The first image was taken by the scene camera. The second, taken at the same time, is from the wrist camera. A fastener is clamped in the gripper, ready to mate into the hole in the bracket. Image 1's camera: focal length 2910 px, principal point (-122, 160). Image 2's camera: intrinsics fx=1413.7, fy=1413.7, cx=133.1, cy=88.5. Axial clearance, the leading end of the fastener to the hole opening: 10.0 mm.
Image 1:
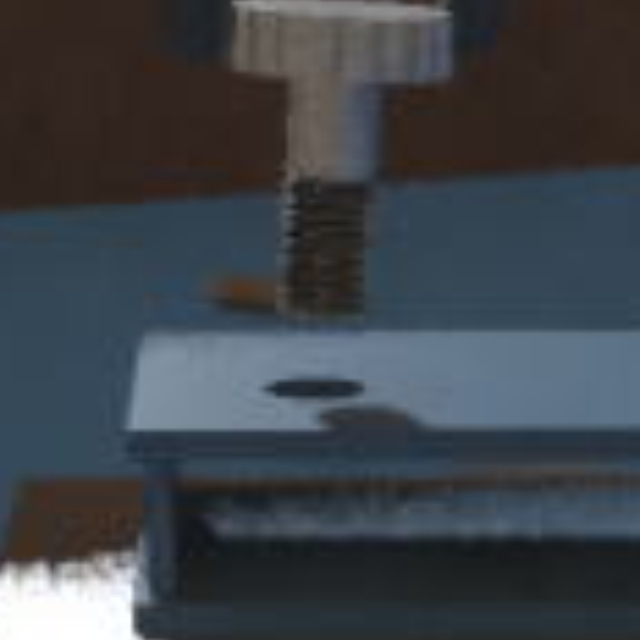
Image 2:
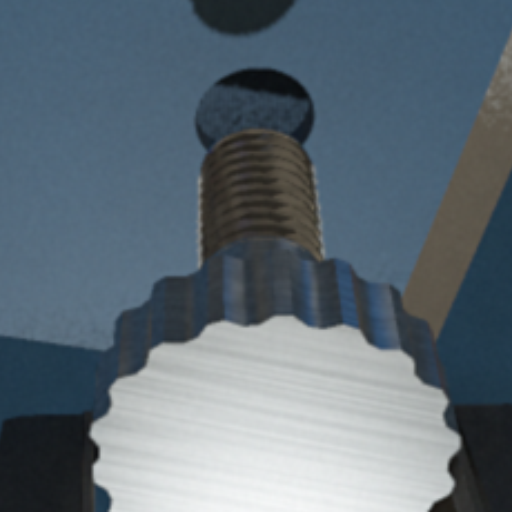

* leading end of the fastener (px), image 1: (321, 312)
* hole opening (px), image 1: (315, 388)
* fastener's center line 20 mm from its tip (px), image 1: (331, 159)
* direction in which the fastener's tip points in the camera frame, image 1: [-0.04, 0.99, 0.14]
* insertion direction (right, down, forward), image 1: [0.04, 0.99, 0.14]
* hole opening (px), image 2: (254, 119)
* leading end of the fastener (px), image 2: (256, 173)
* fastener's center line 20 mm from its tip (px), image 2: (263, 299)
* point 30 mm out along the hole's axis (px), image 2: (291, 298)
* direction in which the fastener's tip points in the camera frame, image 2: [0.04, -0.51, 0.86]
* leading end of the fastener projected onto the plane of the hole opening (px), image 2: (246, 120)
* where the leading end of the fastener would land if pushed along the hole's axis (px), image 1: (322, 387)
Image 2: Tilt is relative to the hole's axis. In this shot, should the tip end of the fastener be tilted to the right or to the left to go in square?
It should be tilted to the left.
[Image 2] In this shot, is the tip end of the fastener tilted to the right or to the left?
It's tilted to the right.
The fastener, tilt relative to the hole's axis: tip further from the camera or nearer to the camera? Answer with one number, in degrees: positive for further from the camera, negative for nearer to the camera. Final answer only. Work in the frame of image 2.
+1
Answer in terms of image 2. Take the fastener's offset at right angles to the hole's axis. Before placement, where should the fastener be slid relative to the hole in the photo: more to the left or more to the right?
It should be slid more to the right.
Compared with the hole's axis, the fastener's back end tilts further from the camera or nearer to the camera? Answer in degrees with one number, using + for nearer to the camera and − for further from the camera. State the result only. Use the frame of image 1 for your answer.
-1
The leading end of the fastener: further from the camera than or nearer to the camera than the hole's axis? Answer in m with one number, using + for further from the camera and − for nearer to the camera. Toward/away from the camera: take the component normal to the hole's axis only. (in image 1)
0.000
